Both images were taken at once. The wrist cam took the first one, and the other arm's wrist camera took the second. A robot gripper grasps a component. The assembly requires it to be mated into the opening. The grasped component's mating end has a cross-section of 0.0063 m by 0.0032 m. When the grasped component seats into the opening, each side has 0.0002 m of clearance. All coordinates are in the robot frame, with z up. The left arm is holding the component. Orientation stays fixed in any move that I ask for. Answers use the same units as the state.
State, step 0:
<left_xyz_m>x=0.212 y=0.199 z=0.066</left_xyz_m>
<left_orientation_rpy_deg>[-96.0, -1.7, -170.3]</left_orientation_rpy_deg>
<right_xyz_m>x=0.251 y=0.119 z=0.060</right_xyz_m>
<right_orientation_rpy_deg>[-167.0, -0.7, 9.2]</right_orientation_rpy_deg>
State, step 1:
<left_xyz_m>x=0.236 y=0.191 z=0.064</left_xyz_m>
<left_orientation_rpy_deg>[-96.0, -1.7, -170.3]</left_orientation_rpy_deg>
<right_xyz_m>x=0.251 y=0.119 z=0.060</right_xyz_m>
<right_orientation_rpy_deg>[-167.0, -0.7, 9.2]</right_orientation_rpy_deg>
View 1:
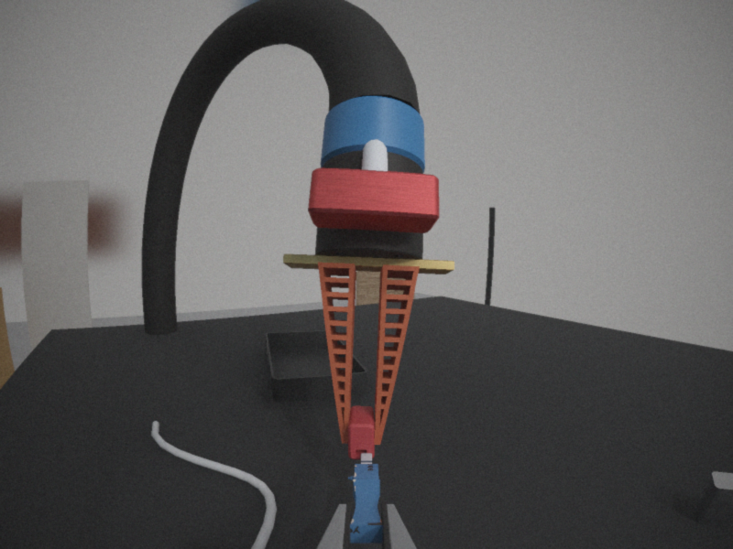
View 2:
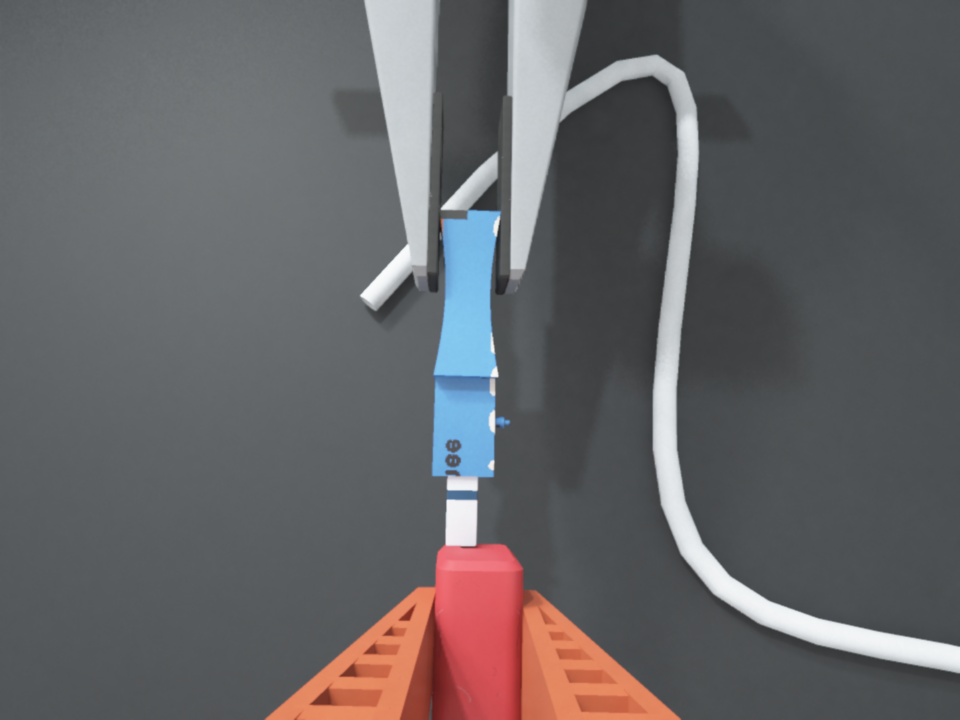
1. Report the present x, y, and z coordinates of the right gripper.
x=0.251 y=0.119 z=0.060

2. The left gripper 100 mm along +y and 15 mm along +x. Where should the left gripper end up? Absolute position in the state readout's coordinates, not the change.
x=0.251 y=0.291 z=0.064
